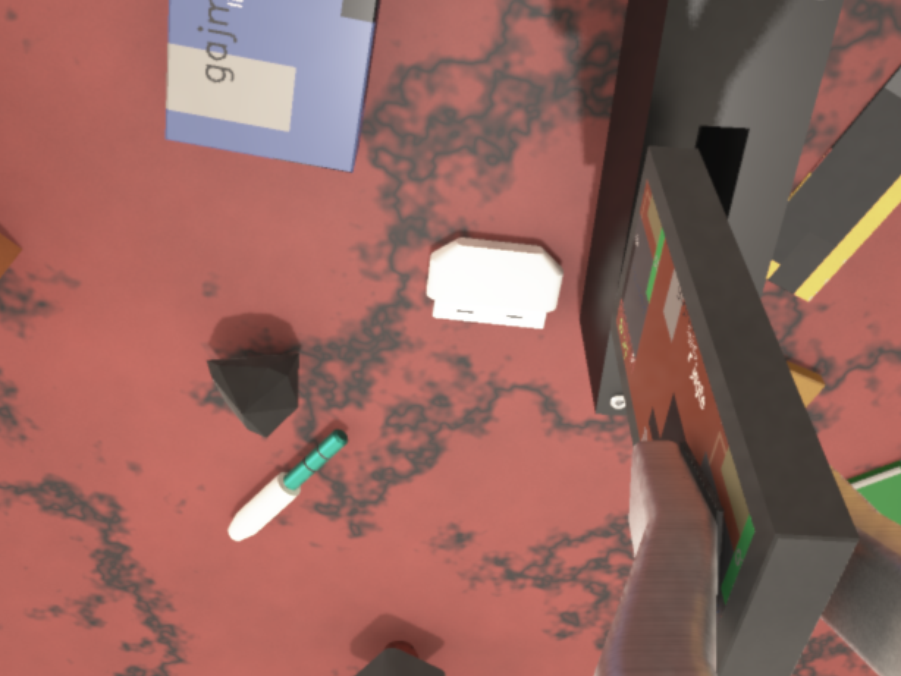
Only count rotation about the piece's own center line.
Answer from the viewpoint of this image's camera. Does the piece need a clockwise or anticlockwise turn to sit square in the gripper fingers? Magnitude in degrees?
Anticlockwise, 4°
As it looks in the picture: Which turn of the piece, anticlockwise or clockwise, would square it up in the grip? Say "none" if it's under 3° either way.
Anticlockwise
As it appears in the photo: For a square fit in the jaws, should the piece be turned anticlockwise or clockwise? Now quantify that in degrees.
Anticlockwise, 4°
